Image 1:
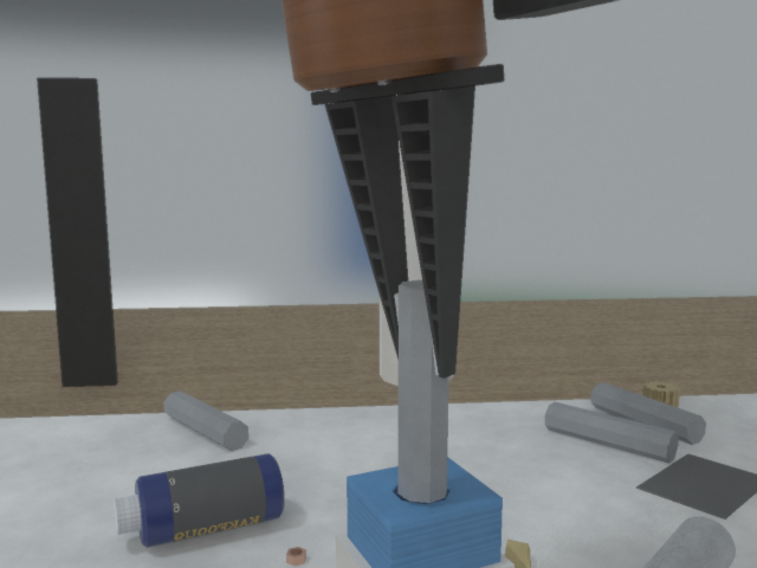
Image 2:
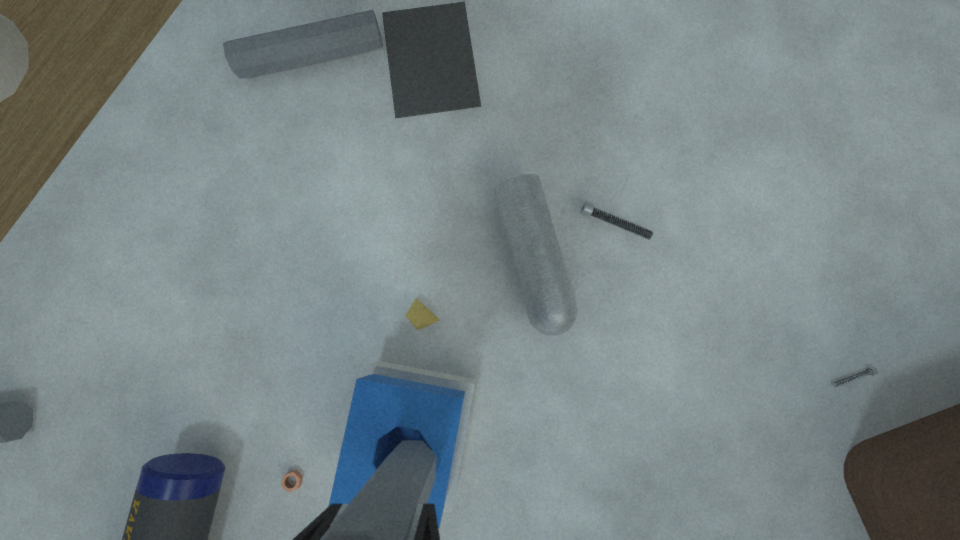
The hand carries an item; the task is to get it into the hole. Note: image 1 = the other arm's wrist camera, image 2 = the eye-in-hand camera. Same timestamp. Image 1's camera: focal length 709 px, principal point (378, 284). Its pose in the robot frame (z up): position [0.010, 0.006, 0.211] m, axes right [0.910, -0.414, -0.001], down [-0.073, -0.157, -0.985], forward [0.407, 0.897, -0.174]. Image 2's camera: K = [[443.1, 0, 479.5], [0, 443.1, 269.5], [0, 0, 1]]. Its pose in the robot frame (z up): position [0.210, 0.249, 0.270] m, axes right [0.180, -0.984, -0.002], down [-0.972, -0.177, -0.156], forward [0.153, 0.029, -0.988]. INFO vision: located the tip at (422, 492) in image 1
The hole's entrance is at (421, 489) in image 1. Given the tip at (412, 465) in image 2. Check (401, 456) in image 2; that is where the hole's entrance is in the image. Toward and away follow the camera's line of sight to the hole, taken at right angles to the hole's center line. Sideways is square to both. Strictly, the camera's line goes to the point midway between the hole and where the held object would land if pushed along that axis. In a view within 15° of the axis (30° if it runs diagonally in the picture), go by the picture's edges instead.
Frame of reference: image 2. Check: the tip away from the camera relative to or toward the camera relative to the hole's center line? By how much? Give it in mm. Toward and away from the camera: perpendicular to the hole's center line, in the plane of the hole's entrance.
Away, 0.1 mm

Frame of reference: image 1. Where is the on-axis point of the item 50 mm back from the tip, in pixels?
(423, 385)

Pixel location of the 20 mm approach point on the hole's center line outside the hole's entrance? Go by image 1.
(421, 448)

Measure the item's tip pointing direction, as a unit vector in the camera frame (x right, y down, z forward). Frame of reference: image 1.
[0.00, 0.99, 0.17]

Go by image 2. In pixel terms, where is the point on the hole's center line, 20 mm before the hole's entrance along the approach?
(393, 469)

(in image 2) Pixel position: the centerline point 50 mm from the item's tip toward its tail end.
(388, 508)

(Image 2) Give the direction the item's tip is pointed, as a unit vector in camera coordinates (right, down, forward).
[0.00, 0.16, 0.99]

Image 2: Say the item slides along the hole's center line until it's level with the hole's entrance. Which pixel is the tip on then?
(412, 464)

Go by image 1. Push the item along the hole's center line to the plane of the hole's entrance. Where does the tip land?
(422, 495)

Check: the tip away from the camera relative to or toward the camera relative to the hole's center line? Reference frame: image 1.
Toward

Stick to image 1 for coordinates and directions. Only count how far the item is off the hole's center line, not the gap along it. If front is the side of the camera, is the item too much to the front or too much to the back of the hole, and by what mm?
Too much to the front, 5.9 mm.
